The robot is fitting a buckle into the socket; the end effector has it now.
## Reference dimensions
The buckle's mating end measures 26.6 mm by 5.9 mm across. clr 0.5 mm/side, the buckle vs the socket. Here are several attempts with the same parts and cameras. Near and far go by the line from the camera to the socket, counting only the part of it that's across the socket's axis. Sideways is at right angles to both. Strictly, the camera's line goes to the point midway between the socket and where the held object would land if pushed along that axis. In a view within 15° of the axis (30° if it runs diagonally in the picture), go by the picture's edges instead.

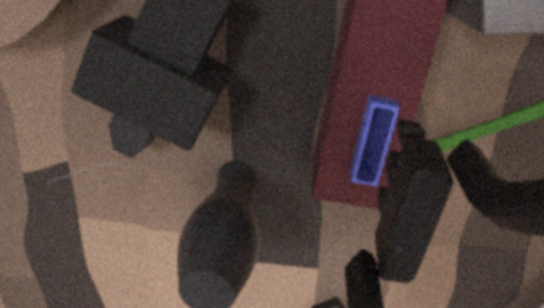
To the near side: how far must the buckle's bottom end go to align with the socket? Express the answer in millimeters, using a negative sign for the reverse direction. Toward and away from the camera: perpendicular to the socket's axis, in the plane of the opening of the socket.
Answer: -8.5
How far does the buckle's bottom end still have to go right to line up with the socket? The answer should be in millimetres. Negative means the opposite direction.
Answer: -5.4
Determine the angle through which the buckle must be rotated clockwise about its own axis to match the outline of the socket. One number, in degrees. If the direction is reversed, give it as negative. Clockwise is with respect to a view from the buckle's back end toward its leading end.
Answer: 1
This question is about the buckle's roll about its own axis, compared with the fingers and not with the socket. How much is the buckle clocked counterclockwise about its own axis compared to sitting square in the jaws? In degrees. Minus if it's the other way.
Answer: 25
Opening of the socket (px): (374, 146)
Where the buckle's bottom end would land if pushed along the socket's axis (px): (382, 119)

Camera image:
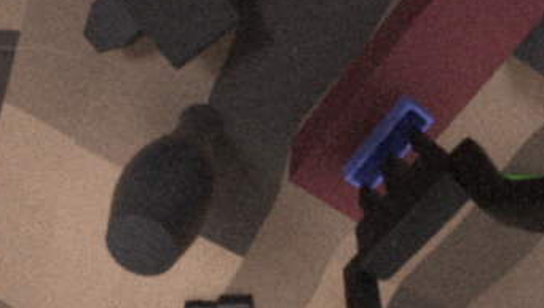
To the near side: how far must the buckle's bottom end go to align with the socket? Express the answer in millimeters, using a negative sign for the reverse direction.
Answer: 0.0
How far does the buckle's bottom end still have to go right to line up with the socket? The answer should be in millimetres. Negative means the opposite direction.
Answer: 0.0
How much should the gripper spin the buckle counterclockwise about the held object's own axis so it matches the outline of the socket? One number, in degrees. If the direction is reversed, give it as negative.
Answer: 0
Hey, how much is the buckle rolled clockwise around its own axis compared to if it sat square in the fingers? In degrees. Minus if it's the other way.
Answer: 0
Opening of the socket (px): (388, 150)
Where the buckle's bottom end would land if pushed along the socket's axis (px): (388, 150)

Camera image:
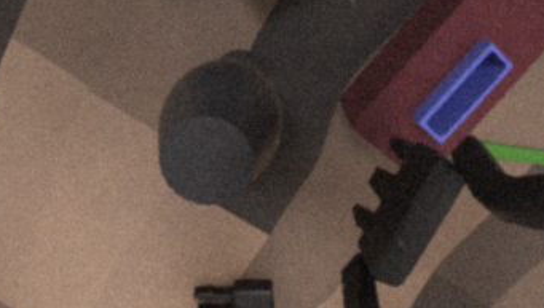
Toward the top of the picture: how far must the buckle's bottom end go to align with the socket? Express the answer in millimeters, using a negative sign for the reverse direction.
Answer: 23.9
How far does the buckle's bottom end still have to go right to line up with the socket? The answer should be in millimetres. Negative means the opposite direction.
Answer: 22.8
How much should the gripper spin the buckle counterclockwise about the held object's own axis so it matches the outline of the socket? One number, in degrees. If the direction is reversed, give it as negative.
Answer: -12
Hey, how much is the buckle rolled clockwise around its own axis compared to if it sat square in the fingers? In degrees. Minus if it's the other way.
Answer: -8
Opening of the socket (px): (467, 94)
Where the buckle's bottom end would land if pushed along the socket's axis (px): (379, 175)

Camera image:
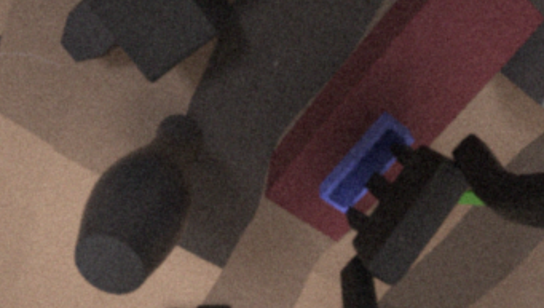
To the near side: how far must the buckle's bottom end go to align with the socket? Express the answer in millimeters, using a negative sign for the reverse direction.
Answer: 2.6
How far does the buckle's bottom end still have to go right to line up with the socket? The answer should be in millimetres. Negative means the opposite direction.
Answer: -2.1
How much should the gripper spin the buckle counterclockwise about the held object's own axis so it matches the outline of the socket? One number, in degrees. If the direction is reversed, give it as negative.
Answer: -2
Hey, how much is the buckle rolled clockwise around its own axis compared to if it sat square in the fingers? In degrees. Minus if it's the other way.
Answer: 0
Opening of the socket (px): (366, 170)
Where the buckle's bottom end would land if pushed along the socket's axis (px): (375, 176)

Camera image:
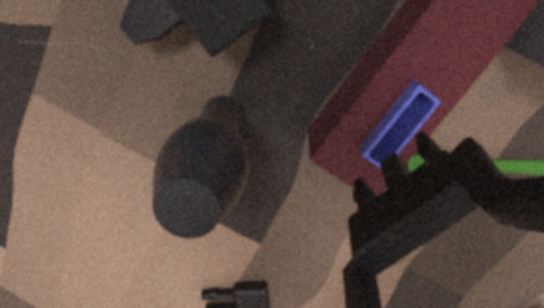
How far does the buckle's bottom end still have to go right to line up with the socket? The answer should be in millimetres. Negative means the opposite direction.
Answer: 6.9
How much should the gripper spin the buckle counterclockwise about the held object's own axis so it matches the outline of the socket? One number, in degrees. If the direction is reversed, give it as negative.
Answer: 13
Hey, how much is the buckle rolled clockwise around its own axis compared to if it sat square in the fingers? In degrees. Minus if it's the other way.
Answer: 13
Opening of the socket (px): (401, 129)
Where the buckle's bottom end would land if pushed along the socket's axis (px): (378, 130)

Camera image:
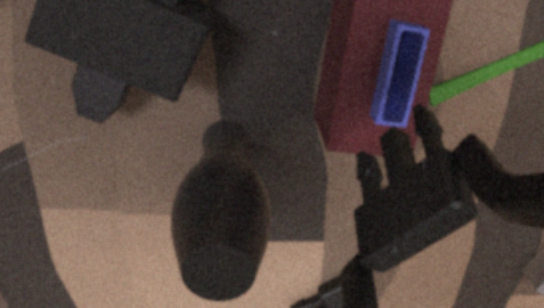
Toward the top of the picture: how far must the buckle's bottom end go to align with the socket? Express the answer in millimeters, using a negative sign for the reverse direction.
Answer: 10.6
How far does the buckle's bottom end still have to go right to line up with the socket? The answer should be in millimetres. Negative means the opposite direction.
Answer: 6.3
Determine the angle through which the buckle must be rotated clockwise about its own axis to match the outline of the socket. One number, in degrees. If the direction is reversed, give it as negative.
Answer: -26
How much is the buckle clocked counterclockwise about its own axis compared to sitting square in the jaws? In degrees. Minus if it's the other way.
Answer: 1
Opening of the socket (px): (402, 78)
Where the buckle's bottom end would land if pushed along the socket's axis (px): (379, 112)

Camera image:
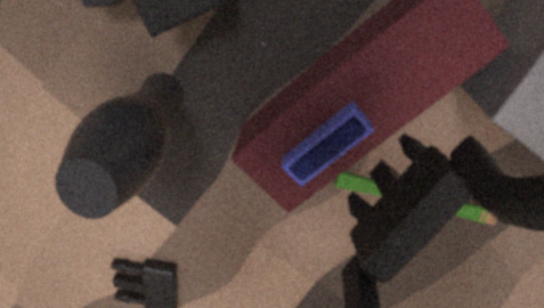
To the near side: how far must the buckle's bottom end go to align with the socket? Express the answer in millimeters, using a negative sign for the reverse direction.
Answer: 0.0
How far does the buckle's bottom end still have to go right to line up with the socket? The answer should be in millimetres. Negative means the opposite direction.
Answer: -14.8
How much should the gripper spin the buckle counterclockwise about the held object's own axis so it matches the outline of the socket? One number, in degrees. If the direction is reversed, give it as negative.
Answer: -9
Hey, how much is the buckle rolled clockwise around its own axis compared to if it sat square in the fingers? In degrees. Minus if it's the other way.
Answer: 4
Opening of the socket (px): (327, 149)
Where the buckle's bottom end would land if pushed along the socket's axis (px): (373, 141)

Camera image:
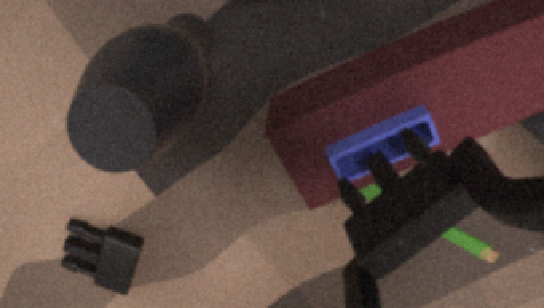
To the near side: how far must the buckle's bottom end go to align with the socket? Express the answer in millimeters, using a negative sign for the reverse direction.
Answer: 0.9
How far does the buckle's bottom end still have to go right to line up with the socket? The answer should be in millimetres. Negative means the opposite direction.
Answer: 3.0
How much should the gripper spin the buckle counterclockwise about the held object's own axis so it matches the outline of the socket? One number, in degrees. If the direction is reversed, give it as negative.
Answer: -14
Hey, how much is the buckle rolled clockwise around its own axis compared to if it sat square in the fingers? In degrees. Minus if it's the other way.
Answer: 15
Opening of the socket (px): (385, 150)
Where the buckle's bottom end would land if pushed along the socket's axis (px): (376, 157)
